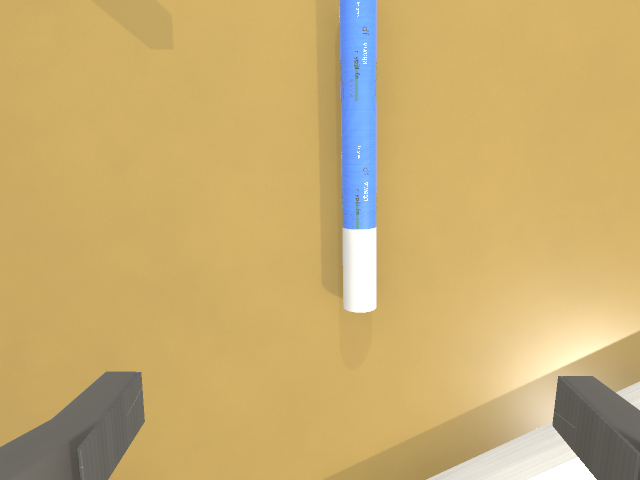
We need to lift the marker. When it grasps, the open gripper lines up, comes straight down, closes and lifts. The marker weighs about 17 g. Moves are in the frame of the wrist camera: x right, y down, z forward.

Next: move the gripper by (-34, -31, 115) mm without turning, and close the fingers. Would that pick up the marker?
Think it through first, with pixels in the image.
Open fingertips: (160, 253) and (364, 255)
Their height above the table: 10 mm
Way in: a finger hits the marker at (365, 271).
Answer: No.

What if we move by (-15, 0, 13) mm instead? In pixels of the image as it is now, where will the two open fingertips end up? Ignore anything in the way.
(102, 379) and (471, 382)

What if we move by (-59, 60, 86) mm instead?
(78, 472) and (312, 474)

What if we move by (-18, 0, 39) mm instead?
(132, 356) and (438, 359)
